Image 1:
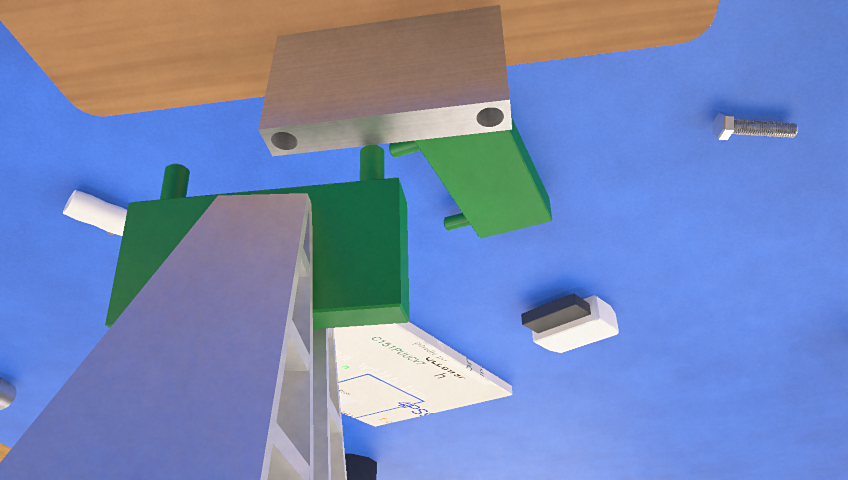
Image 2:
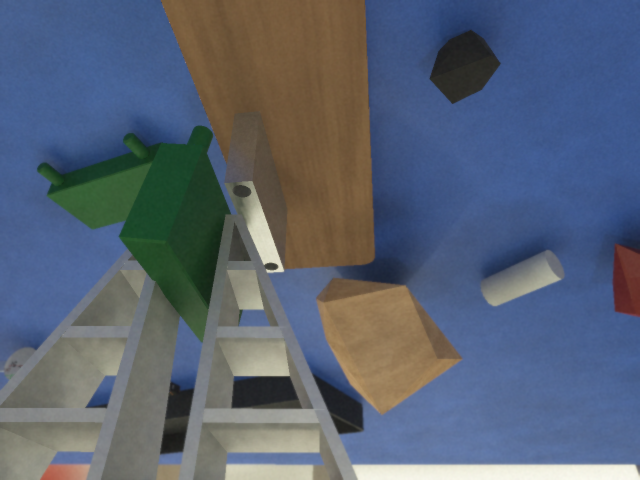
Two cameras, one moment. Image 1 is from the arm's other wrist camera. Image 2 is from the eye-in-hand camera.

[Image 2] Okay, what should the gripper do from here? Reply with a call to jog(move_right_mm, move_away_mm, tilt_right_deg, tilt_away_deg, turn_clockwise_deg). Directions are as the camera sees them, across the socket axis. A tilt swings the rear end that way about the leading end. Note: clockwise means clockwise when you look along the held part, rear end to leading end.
jog(10.3, 20.2, 8, -3, -2)

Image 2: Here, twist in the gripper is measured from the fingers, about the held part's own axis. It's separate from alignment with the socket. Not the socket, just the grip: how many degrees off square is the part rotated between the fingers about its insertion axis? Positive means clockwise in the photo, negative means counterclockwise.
-5°

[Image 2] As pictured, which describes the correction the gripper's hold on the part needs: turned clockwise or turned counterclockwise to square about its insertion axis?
It needs to be turned clockwise.
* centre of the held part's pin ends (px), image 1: [273, 158]
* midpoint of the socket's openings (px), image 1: [384, 129]
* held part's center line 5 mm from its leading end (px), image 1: [271, 181]
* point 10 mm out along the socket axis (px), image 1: [382, 171]
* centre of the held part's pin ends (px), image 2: [225, 186]
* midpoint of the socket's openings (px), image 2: [258, 233]
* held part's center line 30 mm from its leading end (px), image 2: [190, 290]
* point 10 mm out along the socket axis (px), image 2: [255, 262]
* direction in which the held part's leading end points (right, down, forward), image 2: [0.15, -0.83, 0.53]
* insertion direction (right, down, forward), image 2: [0.00, -0.83, 0.56]
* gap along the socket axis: 0.9 mm
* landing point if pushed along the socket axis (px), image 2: [225, 184]
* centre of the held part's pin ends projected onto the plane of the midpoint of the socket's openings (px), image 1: [274, 155]

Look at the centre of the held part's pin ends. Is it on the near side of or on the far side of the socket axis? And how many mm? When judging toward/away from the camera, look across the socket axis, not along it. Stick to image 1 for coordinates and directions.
far side, 11.2 mm

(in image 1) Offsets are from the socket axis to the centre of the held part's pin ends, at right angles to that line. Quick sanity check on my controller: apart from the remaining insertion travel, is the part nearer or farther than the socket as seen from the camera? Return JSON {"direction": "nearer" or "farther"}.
{"direction": "farther"}
